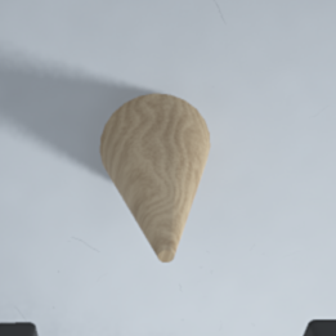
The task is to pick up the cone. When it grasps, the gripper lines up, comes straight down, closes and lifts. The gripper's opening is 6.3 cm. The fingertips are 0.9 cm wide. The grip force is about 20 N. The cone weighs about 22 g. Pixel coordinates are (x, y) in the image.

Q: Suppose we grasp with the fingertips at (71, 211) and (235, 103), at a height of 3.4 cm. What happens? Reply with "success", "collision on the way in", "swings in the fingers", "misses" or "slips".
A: slips
